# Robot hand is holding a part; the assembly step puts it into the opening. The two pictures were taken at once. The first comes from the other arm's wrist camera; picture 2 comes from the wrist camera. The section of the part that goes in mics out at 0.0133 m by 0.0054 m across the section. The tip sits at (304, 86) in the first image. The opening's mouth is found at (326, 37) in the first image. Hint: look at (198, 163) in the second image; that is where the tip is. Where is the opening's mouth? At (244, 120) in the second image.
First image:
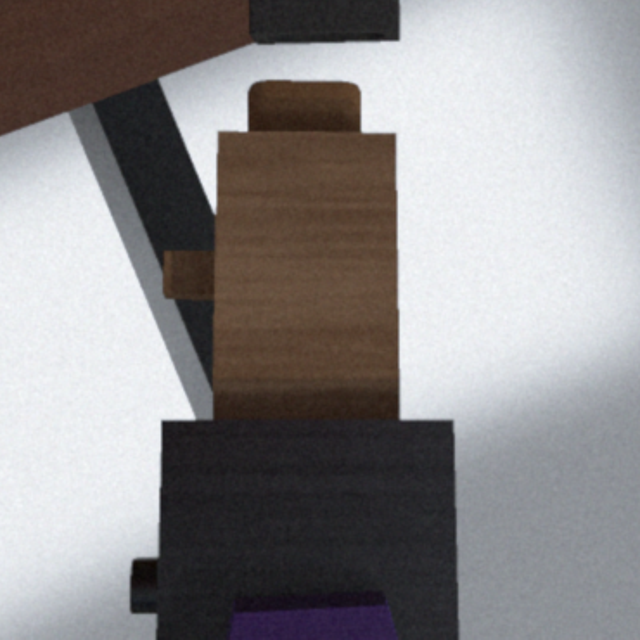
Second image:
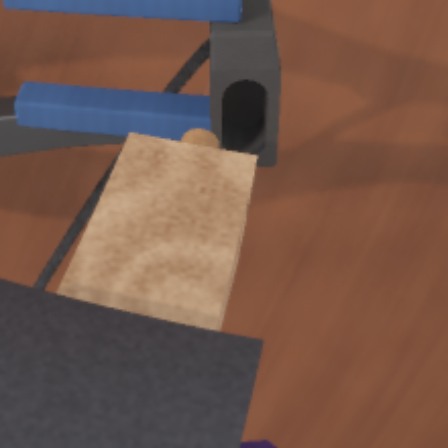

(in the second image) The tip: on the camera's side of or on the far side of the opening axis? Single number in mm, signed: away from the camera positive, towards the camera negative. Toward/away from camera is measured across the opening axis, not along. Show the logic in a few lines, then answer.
The second image: tip at (198, 163), opening at (244, 120)
The first image: tip at (304, 86), opening at (326, 37)
Let g be the gap along the axis, d the offset away from the second image's camera, and s the offset to the right in the second image
s ≈ -6.7 mm
In the second image it looks 5.6 mm out along the axis: 0.61 g + 0.79 d + 0.04 s = 5.6
In the first image it looks 5.7 mm out along the axis: 0.99 g + 0.01 d + 0.15 s = 5.7
Solving: g = 6.8 mm, d = 2.2 mm
Answer: +2.2
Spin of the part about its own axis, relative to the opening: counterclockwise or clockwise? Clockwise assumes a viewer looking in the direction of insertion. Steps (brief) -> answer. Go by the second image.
Across its tip, its midline runs from (180, 159) to (216, 166)
Matched to the opening, that would run from (180, 161) to (216, 165)
So it's rolled about 6° clockwise
Answer: clockwise
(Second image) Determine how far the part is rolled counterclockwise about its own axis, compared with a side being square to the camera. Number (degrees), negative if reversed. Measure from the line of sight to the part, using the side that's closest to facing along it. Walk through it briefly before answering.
Across its tip, its midline runs from (180, 159) to (216, 166)
Square to the camera, that would run from (181, 158) to (215, 168)
So it's rolled about 8° counterclockwise
Answer: +8
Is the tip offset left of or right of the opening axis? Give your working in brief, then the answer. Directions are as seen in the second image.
Tip at (198, 163), opening at (244, 120)
Gap along the axis ≈ 6.7 mm
Pushed straight in, it lands at (199, 134)
Its miss has a component of 45.6 px left
Scale that way ≈ 6.82 px/mm
Offset = 45.6 / 6.82 = 6.7 mm
Answer: left
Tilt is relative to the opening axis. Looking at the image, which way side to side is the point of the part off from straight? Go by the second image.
Right
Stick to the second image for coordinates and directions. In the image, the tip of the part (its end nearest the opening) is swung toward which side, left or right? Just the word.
right
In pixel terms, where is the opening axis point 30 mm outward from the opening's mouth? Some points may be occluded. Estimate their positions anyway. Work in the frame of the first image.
(330, 284)
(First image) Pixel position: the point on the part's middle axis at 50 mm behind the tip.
(304, 528)
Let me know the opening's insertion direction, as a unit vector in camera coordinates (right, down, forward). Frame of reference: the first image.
[-0.02, -1.00, 0.05]
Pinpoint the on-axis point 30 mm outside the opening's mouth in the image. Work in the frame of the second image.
(250, 275)
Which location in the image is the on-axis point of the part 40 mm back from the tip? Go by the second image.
(117, 399)
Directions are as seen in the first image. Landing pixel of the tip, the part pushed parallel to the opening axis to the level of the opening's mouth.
(303, 29)
